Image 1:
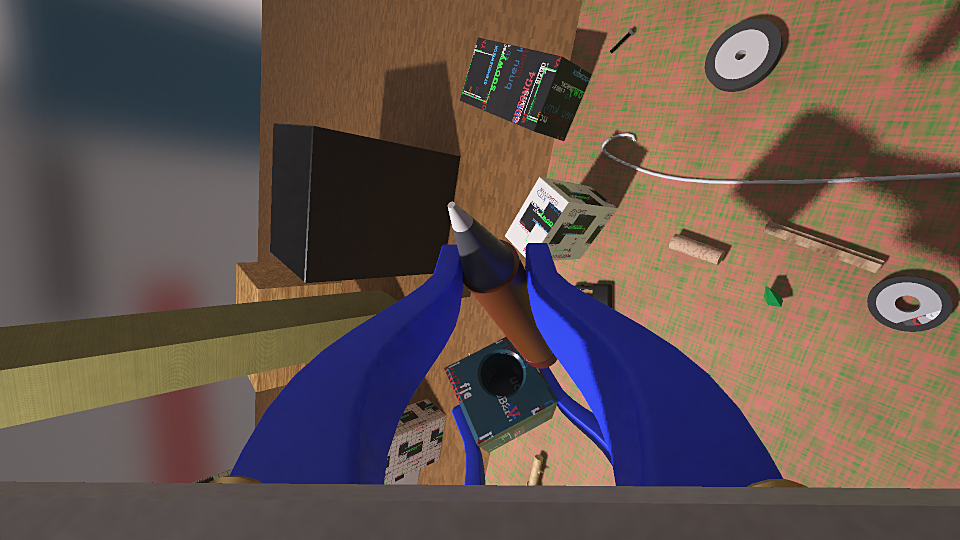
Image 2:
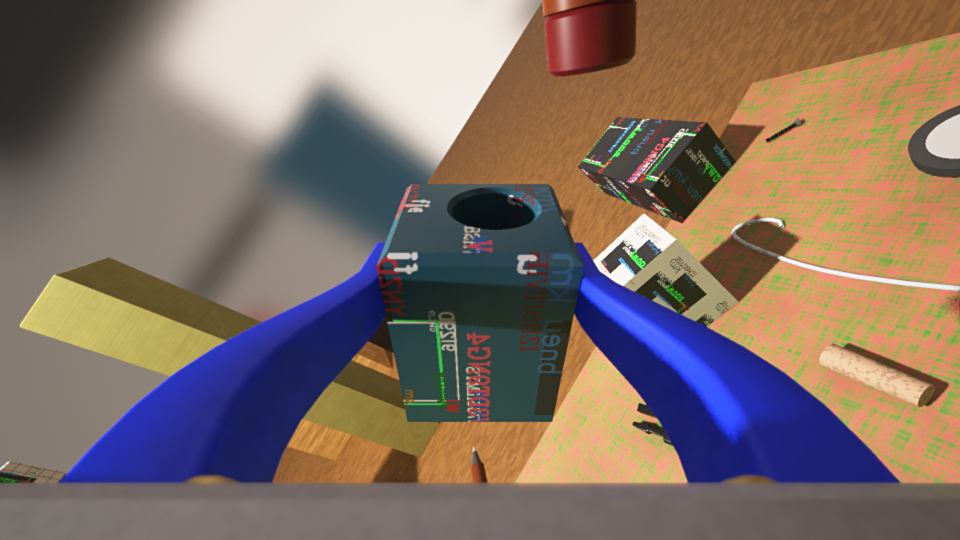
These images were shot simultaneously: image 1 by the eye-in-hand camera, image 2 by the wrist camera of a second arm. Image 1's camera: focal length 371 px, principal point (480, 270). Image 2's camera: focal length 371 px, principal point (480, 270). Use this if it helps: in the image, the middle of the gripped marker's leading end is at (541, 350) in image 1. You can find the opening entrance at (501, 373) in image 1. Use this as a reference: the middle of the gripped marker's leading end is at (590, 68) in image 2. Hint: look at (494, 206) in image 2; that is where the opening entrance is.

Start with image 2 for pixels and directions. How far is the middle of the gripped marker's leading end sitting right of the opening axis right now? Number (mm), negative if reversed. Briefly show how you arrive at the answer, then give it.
Leading end at (590, 68), opening at (494, 206)
Gap along the axis ≈ 31.8 mm
Pushed straight in, it lands at (567, 220)
Its miss has a component of 73.9 px right
Scale that way ≈ 4.11 px/mm
Offset = 73.9 / 4.11 = 18.0 mm
Answer: 18.0
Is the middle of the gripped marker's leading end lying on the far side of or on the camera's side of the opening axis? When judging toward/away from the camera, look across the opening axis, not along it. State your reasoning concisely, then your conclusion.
Image 2: leading end at (590, 68), opening at (494, 206)
Image 1: leading end at (541, 350), opening at (501, 373)
Let g be the gap along the axis, d the offset away from image 2's camera, and s the offset to the right in image 2
s ≈ 18.0 mm
In image 2 it looks 25.6 mm out along the axis: 0.9 g + 0.44 d - 0.05 s = 25.6
In image 1 it looks 4.6 mm out along the axis: 0.25 g + 0.97 d + 0.07 s = 4.6
Solving: g = 31.8 mm, d = -4.7 mm
Answer: camera's side
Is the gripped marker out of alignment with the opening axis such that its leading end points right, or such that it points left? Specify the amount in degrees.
11° right
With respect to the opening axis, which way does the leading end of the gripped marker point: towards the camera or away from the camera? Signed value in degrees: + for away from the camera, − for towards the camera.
-4
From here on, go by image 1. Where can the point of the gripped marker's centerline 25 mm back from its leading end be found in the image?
(528, 329)
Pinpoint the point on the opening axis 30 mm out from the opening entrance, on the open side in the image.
(497, 355)
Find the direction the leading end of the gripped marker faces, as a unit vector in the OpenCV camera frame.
[0.32, 0.47, 0.82]
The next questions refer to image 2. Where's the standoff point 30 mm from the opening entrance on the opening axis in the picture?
(497, 73)
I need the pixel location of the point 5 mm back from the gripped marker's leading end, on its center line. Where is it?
(589, 37)
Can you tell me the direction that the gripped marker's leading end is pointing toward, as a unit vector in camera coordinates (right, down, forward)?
[0.18, 0.85, 0.50]
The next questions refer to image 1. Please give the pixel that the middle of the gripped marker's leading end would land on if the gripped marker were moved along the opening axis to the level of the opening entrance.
(539, 370)
